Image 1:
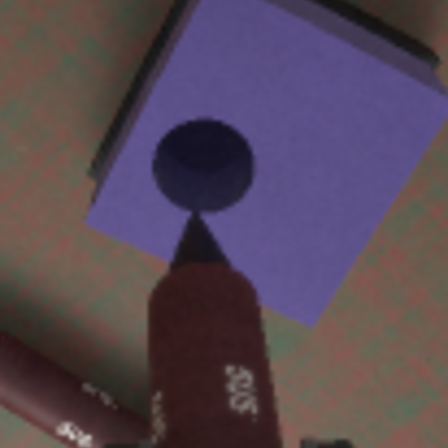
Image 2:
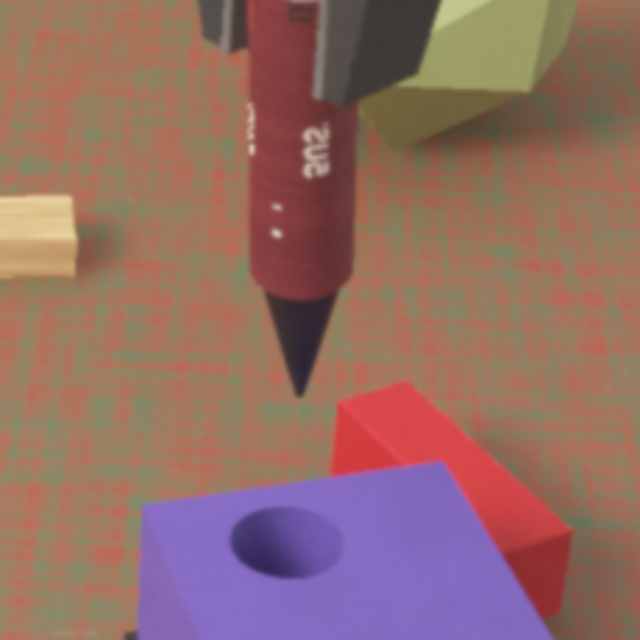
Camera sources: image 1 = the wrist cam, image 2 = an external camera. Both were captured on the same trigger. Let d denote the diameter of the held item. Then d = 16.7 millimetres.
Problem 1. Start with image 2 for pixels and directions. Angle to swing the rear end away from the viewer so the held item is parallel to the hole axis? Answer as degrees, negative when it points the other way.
8

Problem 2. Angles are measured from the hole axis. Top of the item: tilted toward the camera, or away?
Toward

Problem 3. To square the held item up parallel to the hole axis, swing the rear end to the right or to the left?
Right

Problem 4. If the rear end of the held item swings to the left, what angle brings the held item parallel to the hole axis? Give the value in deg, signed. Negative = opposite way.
-3

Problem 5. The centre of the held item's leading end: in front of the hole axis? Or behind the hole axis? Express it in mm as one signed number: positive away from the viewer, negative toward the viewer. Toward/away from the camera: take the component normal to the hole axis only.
1.9
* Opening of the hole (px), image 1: (203, 166)
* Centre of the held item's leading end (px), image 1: (194, 216)
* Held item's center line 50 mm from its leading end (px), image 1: (212, 402)
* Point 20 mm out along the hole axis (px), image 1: (202, 203)
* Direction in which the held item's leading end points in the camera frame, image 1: [-0.09, -0.66, 0.74]
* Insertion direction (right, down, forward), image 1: [-0.03, -0.55, 0.83]
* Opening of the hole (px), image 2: (287, 542)
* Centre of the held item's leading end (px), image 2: (299, 394)
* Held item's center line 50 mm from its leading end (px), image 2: (303, 155)
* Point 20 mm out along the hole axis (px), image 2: (294, 447)
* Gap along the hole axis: 29.6 mm
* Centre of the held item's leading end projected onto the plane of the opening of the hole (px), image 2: (289, 535)
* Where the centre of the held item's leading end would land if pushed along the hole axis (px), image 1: (198, 159)

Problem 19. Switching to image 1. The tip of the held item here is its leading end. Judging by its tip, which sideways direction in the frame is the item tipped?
Left

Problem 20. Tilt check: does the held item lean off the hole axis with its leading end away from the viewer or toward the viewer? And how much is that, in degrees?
Toward, 8°

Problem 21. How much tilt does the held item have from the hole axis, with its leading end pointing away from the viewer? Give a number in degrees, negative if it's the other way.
-8
